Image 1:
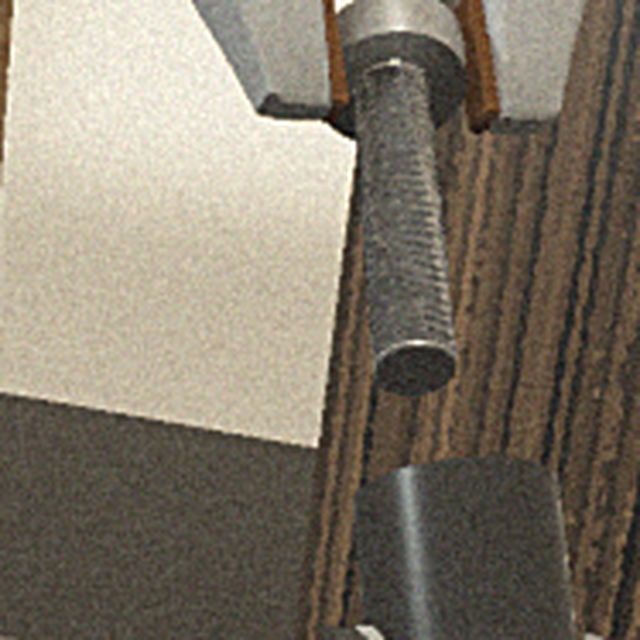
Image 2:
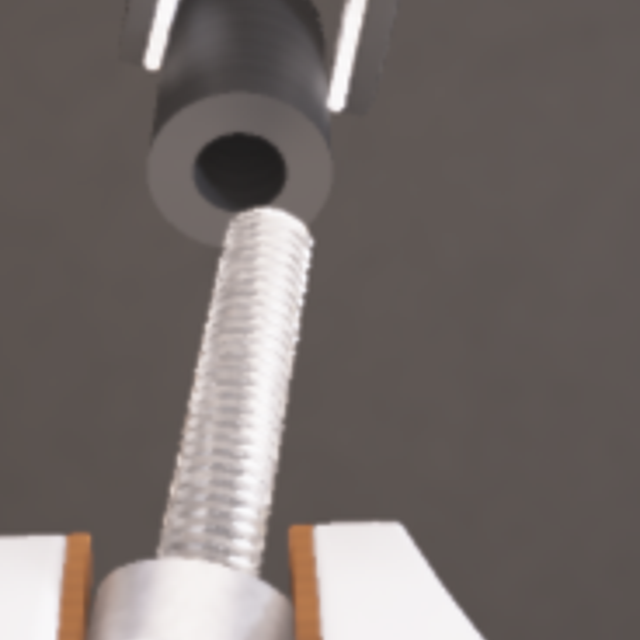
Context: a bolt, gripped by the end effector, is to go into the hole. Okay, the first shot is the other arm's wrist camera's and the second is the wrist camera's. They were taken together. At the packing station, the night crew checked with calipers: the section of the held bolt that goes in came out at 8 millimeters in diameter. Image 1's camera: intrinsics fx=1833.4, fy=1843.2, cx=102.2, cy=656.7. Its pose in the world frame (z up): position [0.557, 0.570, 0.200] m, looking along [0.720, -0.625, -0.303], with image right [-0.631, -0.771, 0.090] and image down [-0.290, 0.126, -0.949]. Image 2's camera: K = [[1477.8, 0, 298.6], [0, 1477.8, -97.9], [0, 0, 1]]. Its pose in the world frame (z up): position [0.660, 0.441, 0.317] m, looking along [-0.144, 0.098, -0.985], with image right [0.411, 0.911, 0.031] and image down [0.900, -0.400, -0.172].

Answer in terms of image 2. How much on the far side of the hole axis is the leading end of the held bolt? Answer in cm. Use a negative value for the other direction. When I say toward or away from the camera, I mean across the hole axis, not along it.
-0.1
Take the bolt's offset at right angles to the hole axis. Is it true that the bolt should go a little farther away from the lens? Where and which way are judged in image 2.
Yes
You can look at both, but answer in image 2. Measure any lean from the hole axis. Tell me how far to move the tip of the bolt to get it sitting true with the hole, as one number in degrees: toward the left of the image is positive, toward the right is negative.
8°
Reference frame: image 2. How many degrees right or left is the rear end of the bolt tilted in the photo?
8° left.
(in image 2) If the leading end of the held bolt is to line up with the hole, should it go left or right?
Left
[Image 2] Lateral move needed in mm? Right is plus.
-3 mm
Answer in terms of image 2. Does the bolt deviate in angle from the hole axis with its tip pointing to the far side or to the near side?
Near side
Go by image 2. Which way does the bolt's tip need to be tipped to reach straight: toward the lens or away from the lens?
Away from the lens, by 14°.
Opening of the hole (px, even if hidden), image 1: (453, 492)
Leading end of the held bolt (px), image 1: (414, 371)
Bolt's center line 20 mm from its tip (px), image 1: (401, 207)
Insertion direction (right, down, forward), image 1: [0.06, 0.97, -0.25]
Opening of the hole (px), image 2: (239, 173)
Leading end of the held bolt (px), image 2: (269, 235)
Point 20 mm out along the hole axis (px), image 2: (234, 302)
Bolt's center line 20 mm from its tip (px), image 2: (234, 425)
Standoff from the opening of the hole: 1.1 cm
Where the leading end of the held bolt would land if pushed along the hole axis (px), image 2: (269, 167)
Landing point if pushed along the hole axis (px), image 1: (427, 488)
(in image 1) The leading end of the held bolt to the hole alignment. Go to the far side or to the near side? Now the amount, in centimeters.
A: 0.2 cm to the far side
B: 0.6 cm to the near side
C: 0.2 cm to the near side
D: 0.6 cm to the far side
A
